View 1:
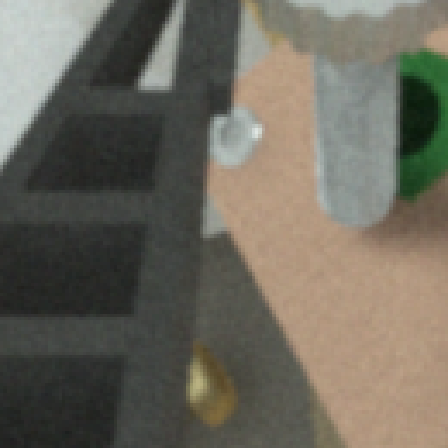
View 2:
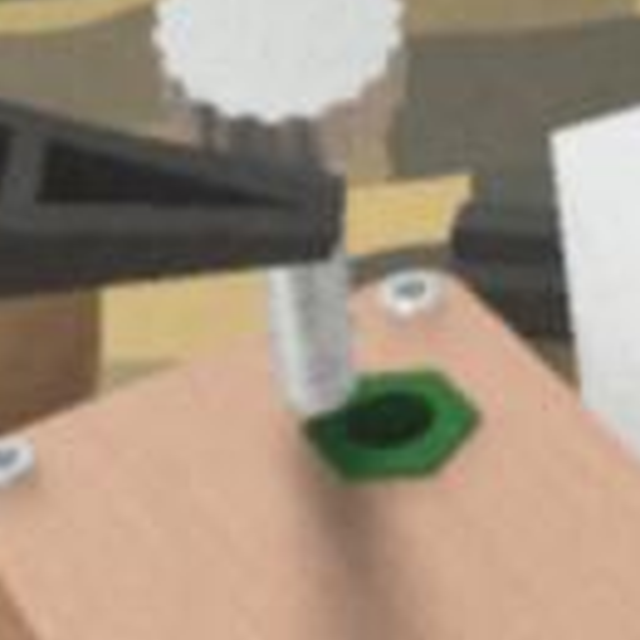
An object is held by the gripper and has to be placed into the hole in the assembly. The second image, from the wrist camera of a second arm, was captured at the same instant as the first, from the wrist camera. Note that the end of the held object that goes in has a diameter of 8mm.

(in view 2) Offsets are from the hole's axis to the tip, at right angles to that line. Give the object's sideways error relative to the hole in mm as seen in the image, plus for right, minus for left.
-6.0 mm
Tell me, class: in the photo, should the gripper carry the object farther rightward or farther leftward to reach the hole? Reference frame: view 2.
It should carry it farther rightward.
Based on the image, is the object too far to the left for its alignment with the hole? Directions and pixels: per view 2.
Yes
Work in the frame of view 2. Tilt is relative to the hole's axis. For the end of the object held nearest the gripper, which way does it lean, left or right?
right
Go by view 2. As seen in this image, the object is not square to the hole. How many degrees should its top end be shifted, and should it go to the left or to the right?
3 degrees, to the left
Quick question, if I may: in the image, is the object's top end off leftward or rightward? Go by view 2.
It is off 3° rightward.
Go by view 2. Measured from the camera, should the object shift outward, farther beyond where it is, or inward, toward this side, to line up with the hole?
Inward
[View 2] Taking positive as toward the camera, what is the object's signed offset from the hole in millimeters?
-6.2 mm
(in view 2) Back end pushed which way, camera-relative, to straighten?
Away from the camera.
